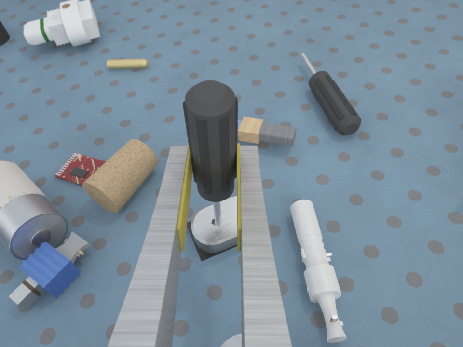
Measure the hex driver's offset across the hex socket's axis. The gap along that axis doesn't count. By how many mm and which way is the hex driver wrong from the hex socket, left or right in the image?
2 mm right

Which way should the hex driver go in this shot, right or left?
It should go left.

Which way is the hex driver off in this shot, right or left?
It's off to the right.

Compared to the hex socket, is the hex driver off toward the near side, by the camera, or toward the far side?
Toward the near side, 3 mm.

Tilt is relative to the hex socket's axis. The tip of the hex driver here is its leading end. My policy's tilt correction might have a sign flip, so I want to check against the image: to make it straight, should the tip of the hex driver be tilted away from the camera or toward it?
The tip should be tilted away from the camera.

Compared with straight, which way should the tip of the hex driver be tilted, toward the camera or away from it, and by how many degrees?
Away from the camera, 8°
